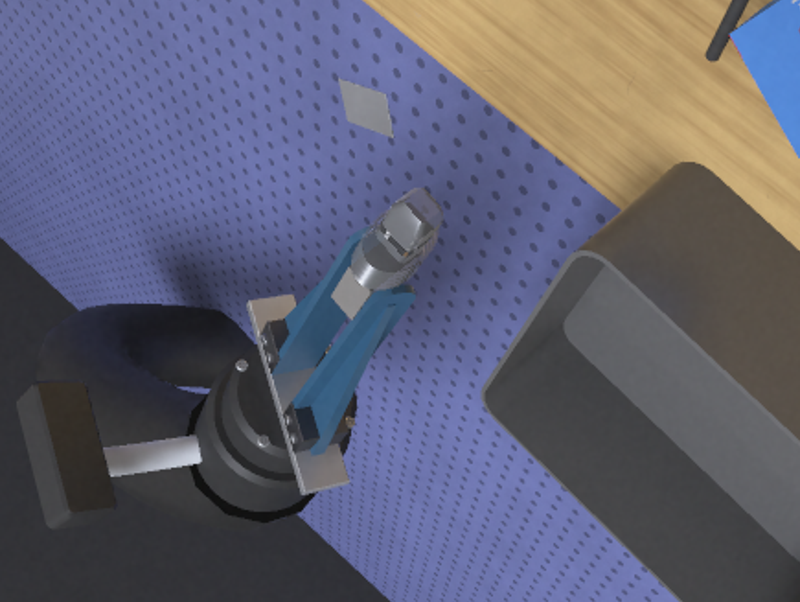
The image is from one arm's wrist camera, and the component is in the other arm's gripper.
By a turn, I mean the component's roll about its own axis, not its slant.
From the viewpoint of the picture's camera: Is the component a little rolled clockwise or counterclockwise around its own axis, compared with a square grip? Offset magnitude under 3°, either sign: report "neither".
Counterclockwise
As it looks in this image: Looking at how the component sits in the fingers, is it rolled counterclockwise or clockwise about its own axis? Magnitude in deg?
Counterclockwise, 26.4°
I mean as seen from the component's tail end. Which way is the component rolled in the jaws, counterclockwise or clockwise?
Clockwise
